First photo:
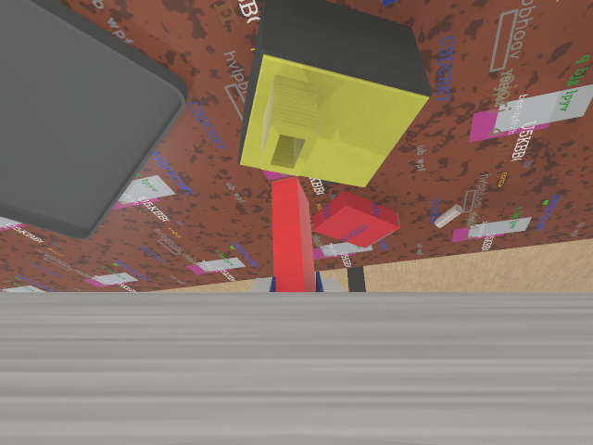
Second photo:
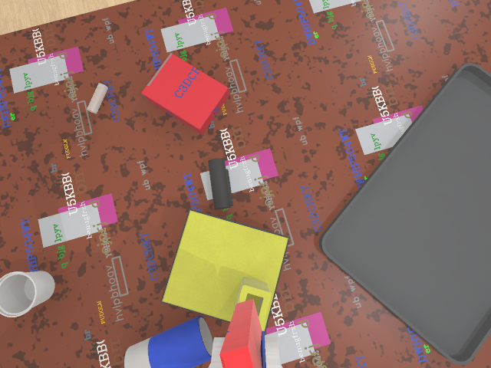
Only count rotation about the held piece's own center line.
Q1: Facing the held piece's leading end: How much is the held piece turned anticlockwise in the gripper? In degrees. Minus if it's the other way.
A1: -15.9
